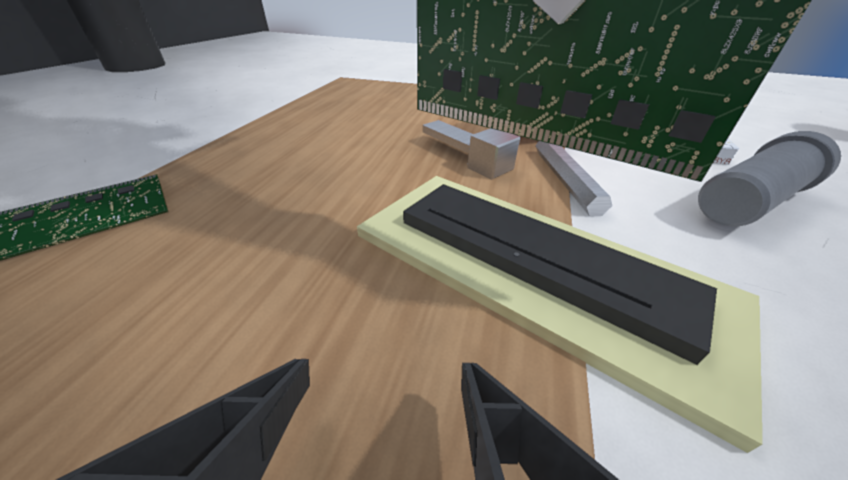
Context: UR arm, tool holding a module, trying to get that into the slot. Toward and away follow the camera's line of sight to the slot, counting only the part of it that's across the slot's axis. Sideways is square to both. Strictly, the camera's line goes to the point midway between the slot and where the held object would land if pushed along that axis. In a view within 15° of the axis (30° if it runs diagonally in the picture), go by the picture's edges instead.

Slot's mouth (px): (520, 249)
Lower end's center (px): (531, 138)
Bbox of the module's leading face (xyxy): [421, 110, 691, 180]
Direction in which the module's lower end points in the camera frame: [-0.01, 0.78, 0.63]
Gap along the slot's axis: 44.6 mm
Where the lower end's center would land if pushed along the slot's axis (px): (508, 243)
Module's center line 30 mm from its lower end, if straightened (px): (555, 30)

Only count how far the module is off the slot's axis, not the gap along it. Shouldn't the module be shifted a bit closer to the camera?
Yes

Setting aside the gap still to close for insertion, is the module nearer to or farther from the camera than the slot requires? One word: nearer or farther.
farther
